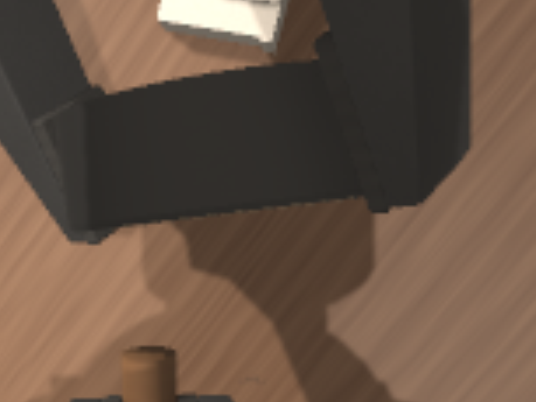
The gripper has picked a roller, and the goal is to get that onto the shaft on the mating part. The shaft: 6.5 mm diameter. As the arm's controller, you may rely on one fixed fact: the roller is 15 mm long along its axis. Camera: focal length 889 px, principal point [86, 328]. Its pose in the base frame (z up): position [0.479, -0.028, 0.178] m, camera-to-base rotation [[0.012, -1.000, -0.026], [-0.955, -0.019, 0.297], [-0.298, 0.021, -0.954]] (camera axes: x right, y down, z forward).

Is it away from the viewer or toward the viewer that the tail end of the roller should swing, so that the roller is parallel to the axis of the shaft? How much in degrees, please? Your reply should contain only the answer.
toward, 5°
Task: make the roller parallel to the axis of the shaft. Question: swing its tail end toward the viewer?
yes
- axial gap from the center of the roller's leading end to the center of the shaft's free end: 14.7 mm
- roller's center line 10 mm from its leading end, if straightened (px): [236, 134]
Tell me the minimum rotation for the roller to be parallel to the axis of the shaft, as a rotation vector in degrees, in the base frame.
[1, -4, -6]
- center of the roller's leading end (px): [237, 212]
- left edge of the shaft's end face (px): [121, 352]
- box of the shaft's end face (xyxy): [121, 346, 175, 359]
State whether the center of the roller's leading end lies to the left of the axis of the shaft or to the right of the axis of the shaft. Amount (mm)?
right, 11.2 mm
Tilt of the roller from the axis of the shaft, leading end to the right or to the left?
right
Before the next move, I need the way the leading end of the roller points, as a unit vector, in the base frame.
[-0.99, -0.11, -0.11]
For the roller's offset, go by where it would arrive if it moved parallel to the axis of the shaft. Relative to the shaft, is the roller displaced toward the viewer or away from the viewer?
Away from the viewer
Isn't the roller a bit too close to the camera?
No
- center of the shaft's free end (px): [148, 352]
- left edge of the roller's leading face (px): [70, 233]
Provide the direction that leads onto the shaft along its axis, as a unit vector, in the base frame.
[-0.98, 0.00, -0.19]
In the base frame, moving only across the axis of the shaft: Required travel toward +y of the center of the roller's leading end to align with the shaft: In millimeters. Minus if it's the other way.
8.1
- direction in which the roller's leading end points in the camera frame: [0.12, 0.99, 0.10]
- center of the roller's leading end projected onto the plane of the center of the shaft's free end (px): [238, 322]
